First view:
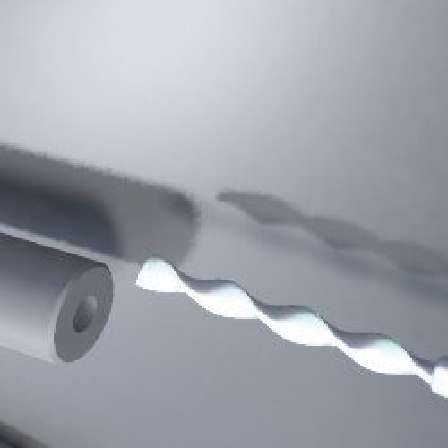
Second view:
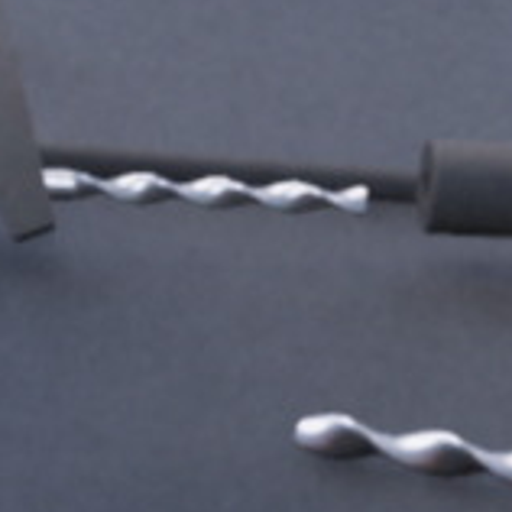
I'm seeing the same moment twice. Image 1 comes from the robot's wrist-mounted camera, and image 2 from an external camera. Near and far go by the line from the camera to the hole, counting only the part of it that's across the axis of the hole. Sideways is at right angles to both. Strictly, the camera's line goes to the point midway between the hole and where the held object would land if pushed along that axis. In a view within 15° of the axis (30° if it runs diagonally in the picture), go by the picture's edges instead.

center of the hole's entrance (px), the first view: (85, 313)
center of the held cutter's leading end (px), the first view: (145, 269)
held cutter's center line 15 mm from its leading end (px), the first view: (286, 319)
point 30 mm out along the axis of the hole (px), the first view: (359, 401)
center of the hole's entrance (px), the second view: (425, 186)
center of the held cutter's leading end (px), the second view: (364, 202)
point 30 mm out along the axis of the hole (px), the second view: (141, 172)
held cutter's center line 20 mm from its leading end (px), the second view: (168, 191)
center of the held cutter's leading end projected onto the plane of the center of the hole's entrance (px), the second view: (437, 206)
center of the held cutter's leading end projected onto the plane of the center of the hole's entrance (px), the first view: (79, 249)
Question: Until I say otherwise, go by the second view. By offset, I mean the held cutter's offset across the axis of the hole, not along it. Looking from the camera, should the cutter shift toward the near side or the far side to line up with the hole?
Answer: Far side
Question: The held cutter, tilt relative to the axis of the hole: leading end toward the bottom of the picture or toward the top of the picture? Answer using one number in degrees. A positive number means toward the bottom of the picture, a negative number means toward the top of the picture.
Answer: 0
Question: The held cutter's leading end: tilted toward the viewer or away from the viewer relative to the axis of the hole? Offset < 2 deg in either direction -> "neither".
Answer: toward
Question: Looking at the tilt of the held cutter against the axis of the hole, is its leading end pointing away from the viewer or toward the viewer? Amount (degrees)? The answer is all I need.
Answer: toward, 5 deg
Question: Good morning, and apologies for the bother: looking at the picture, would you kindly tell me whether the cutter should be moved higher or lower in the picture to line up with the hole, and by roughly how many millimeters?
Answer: Higher, by 2 mm
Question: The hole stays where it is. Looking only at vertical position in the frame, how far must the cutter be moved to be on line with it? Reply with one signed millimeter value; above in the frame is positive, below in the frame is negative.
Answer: +2 mm
